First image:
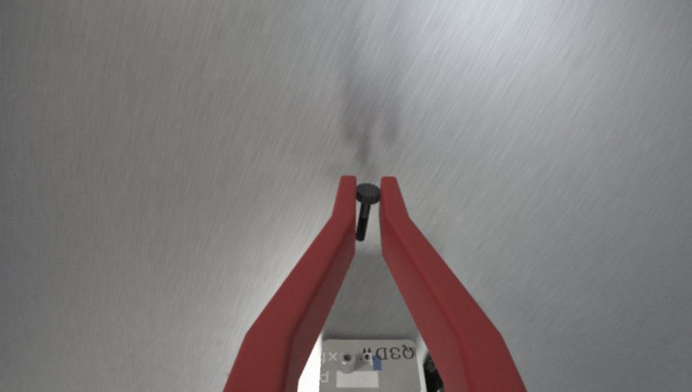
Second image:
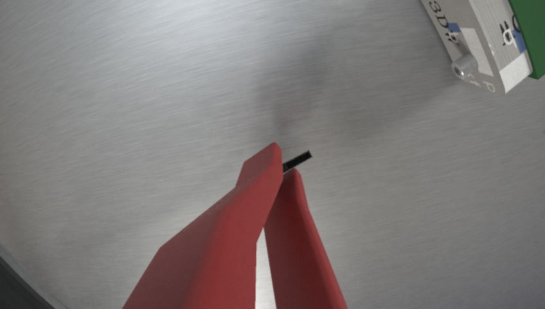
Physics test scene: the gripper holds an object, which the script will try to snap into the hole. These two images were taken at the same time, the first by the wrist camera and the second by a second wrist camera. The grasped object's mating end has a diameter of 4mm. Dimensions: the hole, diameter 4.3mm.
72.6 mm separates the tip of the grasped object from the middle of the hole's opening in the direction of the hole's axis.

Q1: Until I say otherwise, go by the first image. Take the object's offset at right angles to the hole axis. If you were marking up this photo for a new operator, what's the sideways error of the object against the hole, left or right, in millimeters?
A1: Right, 3.6 mm
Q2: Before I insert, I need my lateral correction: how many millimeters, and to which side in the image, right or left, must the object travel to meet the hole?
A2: 3.6 mm, left
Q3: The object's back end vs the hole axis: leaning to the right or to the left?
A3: Right
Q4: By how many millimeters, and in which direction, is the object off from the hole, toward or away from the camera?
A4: 5.6 mm away from the camera
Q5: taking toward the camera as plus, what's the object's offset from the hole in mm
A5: -5.6 mm
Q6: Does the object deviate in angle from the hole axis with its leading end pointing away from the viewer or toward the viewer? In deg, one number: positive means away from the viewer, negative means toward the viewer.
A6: 2
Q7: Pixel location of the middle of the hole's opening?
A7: (347, 357)
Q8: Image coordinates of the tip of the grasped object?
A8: (359, 238)
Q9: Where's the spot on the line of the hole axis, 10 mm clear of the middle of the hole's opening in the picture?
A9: (347, 345)
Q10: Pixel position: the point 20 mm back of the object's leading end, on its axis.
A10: (367, 197)
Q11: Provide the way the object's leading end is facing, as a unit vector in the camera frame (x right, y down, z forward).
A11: [-0.12, 0.84, 0.54]
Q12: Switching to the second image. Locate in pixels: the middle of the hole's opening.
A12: (456, 71)
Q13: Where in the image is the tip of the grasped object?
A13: (310, 153)
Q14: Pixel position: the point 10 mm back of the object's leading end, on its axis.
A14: (290, 164)
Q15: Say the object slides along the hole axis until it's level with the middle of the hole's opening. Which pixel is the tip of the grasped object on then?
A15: (447, 61)
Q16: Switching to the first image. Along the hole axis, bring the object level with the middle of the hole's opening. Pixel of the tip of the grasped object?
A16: (354, 349)
